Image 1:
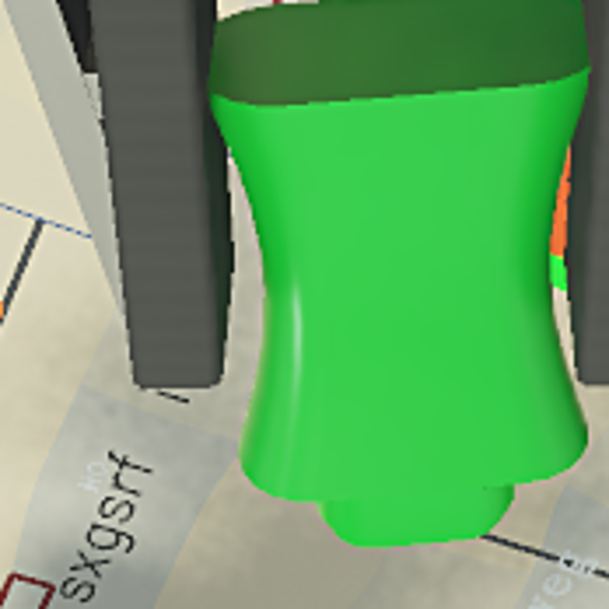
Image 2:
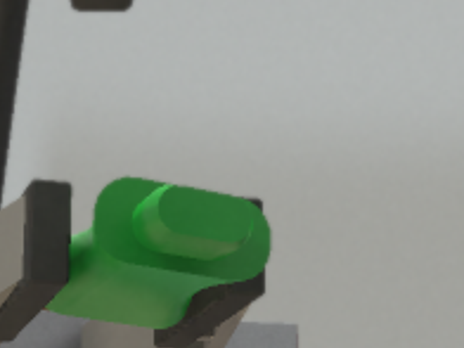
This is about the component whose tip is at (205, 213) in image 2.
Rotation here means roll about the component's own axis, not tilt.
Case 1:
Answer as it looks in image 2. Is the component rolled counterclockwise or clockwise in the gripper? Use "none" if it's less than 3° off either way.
clockwise
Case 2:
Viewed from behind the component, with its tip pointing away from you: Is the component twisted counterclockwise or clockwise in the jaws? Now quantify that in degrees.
counterclockwise, 5°
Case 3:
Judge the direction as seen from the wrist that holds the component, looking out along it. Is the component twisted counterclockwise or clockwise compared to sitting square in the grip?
counterclockwise
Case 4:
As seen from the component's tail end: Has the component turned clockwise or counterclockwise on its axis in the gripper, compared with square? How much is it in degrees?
counterclockwise, 5°
